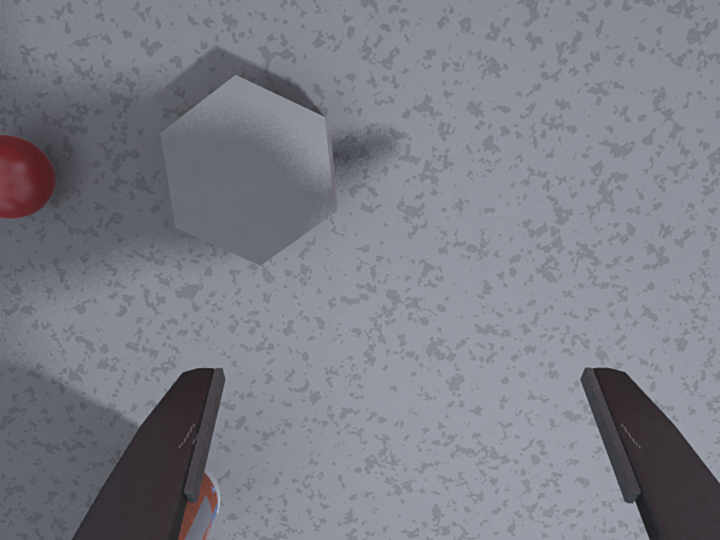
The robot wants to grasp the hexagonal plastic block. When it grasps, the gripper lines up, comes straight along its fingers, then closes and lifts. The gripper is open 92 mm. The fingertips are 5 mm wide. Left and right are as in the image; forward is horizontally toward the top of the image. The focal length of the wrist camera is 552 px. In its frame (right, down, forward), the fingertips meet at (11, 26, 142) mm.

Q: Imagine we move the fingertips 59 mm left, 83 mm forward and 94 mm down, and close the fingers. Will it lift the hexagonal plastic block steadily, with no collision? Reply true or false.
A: false

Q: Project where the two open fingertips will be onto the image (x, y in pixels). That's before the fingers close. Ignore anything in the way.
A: (124, 85) and (356, 84)

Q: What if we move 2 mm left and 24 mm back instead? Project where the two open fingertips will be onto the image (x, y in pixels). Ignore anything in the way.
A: (223, 458) and (568, 459)

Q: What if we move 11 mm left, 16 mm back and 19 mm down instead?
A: (204, 399) and (514, 398)
